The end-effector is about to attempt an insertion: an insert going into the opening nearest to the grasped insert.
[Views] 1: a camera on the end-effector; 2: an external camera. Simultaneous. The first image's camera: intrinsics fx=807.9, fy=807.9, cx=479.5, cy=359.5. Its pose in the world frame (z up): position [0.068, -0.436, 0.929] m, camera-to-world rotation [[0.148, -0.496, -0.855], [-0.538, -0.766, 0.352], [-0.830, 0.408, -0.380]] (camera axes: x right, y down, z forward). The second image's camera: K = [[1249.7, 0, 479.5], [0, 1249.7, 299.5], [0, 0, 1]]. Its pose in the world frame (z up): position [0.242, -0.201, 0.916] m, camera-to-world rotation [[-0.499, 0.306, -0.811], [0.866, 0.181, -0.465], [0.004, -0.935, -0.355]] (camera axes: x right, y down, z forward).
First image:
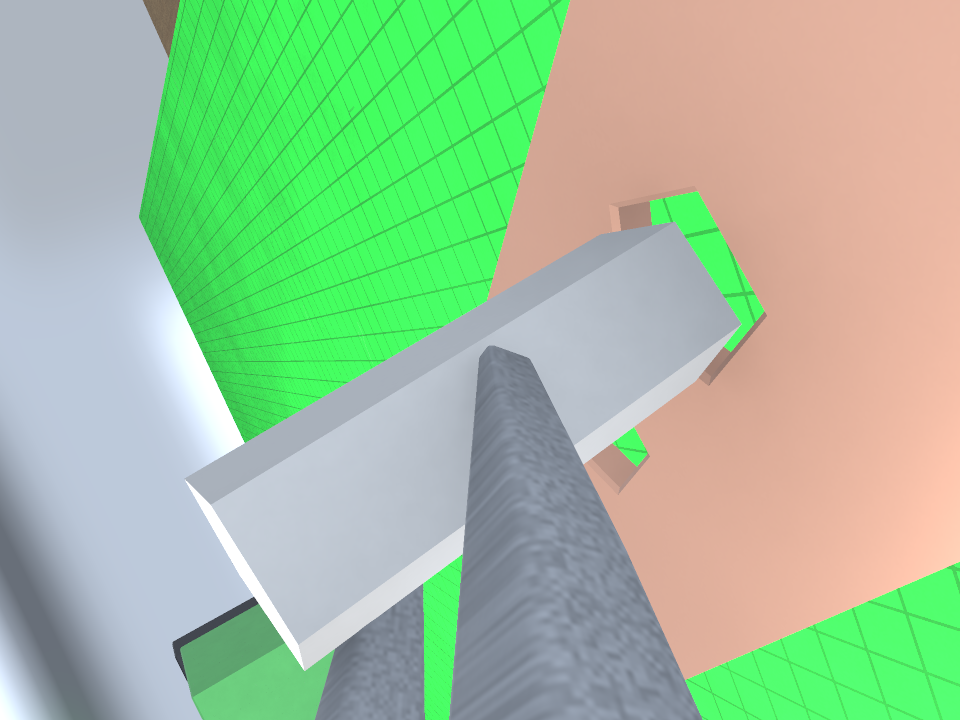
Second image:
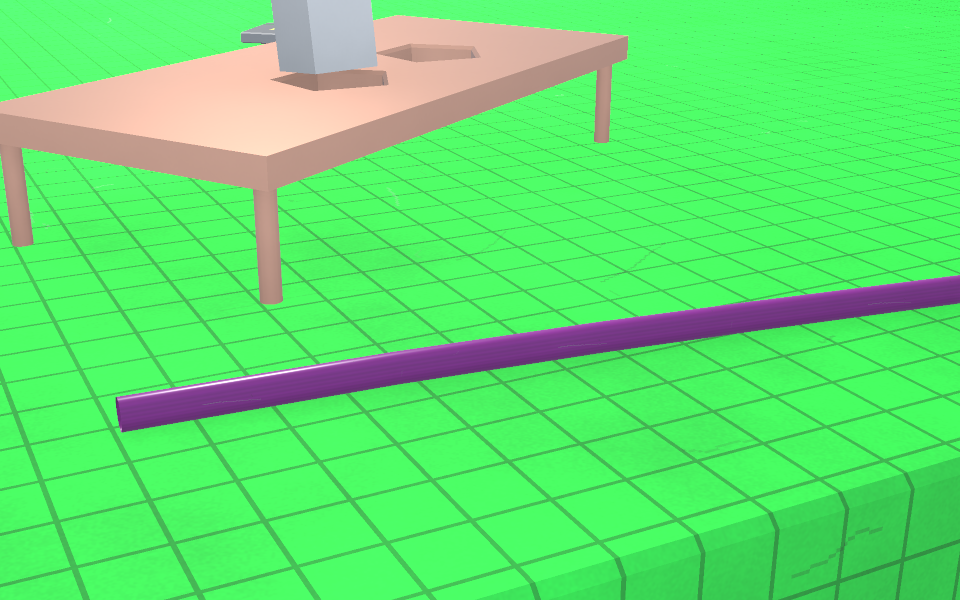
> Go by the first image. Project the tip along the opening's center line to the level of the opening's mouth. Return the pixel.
(677, 291)
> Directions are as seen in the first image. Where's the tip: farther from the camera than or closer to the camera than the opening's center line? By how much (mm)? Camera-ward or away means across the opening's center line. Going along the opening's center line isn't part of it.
Farther, 0.5 mm
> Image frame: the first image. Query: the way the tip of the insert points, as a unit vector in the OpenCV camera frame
[0.77, -0.48, 0.41]
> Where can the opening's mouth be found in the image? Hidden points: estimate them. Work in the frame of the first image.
(676, 283)
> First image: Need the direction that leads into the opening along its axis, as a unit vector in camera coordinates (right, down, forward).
[0.83, -0.41, 0.38]
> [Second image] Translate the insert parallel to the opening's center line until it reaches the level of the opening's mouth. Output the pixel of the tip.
(334, 77)
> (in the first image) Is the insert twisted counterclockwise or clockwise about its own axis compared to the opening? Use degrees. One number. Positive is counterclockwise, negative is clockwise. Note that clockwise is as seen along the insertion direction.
-0.4
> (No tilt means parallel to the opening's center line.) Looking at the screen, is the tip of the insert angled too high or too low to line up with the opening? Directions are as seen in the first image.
Too high
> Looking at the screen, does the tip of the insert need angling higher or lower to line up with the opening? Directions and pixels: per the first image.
Lower
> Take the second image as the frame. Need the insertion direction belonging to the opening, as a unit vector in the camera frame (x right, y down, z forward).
[0.00, 0.93, 0.36]
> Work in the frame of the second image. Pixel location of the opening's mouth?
(334, 78)
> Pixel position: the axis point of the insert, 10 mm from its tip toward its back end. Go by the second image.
(329, 28)
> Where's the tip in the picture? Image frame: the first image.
(663, 298)
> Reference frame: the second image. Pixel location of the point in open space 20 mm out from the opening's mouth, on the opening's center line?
(332, 1)
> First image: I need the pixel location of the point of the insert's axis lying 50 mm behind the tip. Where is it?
(390, 479)
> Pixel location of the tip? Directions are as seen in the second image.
(333, 66)
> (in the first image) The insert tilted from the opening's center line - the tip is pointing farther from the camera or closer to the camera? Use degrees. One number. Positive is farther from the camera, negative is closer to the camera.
1.7
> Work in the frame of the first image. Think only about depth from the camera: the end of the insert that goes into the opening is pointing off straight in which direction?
Away from the camera
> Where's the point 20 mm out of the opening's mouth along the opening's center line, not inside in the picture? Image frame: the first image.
(572, 335)
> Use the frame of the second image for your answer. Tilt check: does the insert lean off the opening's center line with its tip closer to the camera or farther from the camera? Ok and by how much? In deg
Closer, 3.5°
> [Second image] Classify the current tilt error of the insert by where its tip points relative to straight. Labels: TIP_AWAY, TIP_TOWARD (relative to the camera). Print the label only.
TIP_TOWARD
